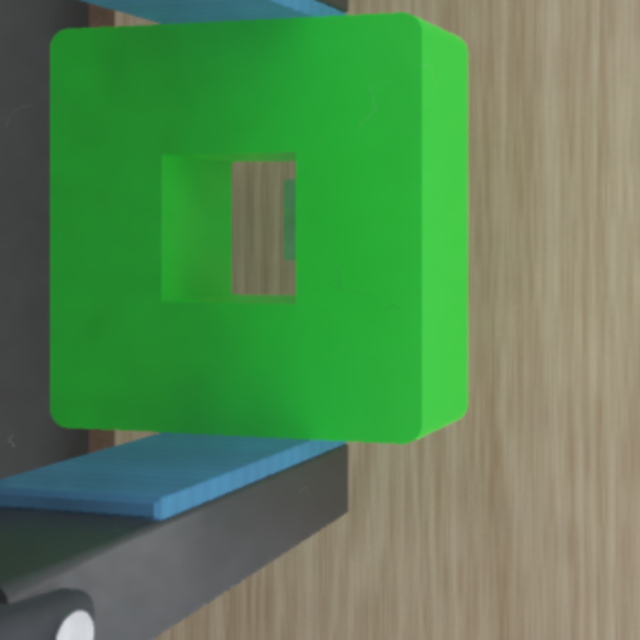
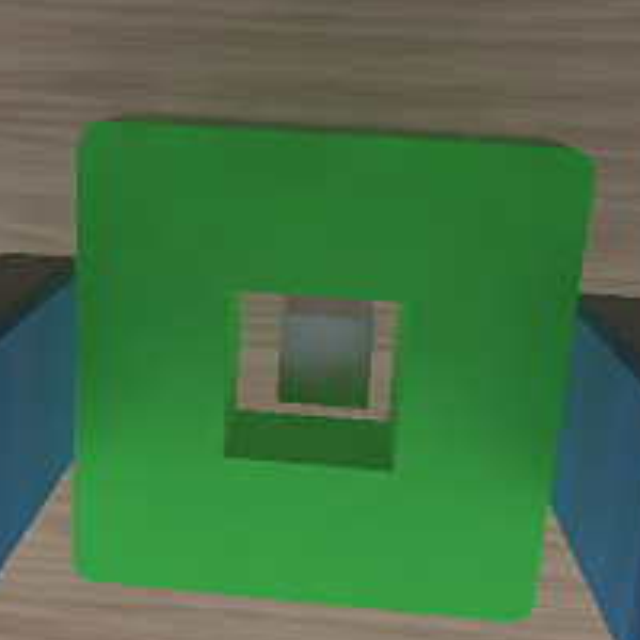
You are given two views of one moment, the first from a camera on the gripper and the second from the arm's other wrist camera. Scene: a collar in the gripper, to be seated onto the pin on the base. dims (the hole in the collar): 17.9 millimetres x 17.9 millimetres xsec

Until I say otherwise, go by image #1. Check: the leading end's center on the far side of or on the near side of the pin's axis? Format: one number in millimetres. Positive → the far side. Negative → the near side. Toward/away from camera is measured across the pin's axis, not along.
3

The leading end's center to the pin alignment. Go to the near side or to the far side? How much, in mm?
3 mm to the near side

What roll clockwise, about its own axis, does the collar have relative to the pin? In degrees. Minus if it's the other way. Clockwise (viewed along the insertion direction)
0
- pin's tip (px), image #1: (320,219)
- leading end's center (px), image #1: (292,228)
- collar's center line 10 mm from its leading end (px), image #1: (254,228)
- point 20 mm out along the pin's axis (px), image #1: (244,218)
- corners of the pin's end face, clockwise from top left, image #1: (283,179), (358,178), (358,260), (283,259)
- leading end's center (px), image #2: (316,342)
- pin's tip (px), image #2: (325,362)
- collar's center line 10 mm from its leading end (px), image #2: (314,365)
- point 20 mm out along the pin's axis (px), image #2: (322,415)
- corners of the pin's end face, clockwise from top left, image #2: (282,314), (375,321), (367,409), (276,401)
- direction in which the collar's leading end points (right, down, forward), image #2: [0.11, -0.26, 0.96]
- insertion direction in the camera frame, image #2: [0.11, -0.26, 0.96]
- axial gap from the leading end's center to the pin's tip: 2 mm
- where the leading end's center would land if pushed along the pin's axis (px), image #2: (317,337)
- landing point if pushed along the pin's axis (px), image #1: (300,228)
